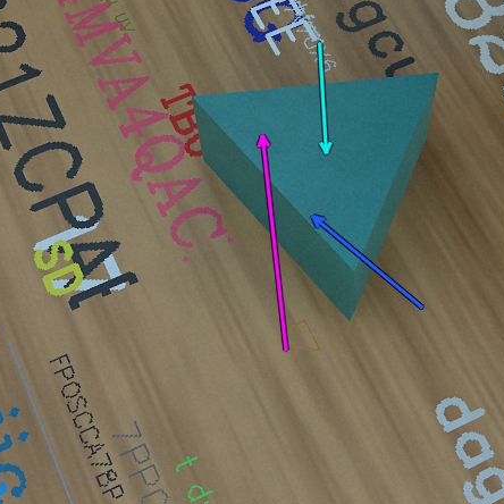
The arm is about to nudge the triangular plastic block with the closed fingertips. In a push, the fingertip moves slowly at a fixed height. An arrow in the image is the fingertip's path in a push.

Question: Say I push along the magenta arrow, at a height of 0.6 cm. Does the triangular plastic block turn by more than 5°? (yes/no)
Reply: yes
